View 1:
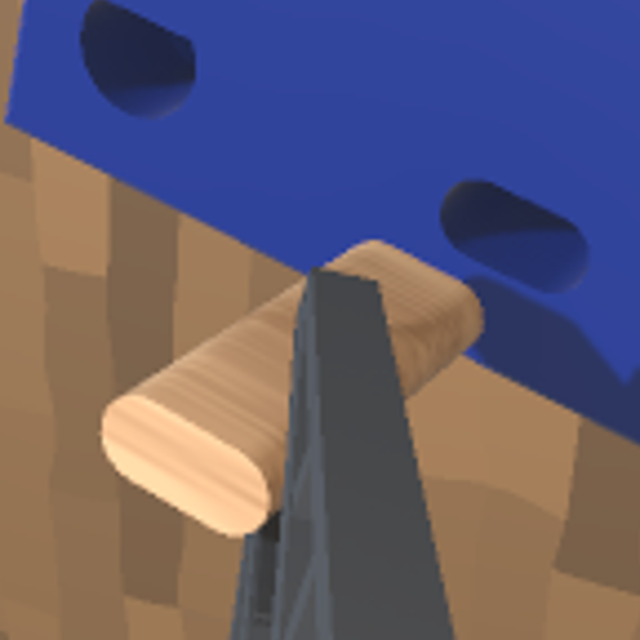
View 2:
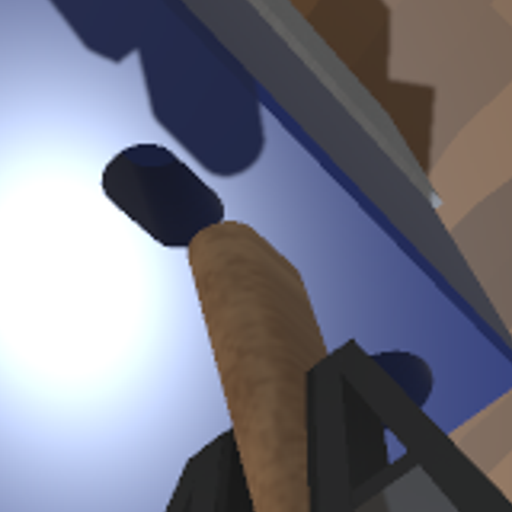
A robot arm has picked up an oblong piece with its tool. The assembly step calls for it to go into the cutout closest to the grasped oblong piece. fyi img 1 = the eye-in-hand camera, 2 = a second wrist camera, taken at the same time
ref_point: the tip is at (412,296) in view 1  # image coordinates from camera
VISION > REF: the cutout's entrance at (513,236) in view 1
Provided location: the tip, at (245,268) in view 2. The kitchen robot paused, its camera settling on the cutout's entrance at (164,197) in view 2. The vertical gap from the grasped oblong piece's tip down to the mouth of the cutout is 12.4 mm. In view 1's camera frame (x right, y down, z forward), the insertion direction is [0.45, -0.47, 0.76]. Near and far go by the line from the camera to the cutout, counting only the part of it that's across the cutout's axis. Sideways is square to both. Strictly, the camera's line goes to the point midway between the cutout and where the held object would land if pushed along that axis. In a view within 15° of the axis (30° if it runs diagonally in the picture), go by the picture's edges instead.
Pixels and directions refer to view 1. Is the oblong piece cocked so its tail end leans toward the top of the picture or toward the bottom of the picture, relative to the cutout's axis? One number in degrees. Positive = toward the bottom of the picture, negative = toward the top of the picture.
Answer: -3.8

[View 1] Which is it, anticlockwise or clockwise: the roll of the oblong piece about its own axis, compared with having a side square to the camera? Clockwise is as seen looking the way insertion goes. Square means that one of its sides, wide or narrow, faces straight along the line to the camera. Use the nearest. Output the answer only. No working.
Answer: anticlockwise

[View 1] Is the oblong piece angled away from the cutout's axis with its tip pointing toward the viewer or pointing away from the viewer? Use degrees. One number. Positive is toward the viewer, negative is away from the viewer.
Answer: -3.4

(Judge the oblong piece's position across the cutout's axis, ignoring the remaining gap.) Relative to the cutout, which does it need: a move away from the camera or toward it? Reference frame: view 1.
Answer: toward

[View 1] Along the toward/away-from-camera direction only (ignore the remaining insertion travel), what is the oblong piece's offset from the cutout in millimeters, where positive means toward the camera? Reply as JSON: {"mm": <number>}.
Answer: {"mm": -5}
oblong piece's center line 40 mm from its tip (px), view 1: (199,453)
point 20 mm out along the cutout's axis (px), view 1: (435,316)
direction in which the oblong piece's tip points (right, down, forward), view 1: [0.46, -0.39, 0.80]
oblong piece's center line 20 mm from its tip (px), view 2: (290,414)
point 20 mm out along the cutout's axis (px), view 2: (206,315)
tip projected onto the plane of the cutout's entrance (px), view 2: (217,199)
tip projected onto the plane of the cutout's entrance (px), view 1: (460,249)

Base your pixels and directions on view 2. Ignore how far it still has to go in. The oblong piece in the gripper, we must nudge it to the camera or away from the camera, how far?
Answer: To the camera, 3 mm.

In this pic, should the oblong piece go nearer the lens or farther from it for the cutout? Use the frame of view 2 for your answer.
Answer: Nearer

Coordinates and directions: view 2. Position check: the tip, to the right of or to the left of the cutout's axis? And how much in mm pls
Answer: right, 5 mm

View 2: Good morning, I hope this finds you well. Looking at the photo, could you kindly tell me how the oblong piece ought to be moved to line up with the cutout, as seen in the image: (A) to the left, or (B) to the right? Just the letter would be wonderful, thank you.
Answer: A
